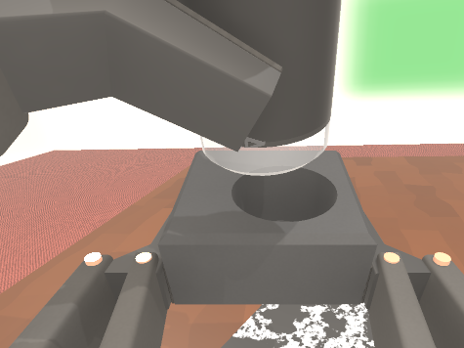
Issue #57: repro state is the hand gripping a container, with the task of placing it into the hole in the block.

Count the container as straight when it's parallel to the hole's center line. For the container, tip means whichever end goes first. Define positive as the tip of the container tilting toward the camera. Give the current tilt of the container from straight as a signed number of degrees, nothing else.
-6
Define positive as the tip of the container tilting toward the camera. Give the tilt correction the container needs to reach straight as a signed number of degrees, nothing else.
6
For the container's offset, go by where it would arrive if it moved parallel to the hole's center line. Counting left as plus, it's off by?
5.6 mm
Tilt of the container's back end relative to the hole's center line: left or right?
Left
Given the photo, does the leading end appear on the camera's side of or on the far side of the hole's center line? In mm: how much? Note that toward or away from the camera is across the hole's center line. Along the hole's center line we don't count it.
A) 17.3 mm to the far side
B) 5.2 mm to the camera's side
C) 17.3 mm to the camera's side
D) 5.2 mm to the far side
C
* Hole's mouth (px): [284, 190]
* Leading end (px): [265, 145]
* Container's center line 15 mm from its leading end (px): [261, 81]
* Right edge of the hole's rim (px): [336, 191]
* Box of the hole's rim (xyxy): [231, 166, 337, 221]
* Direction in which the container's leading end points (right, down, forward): [0.05, 0.72, 0.70]
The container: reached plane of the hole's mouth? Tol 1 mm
No
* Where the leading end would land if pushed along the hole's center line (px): [265, 221]
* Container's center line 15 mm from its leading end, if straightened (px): [265, 79]
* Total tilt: 6°
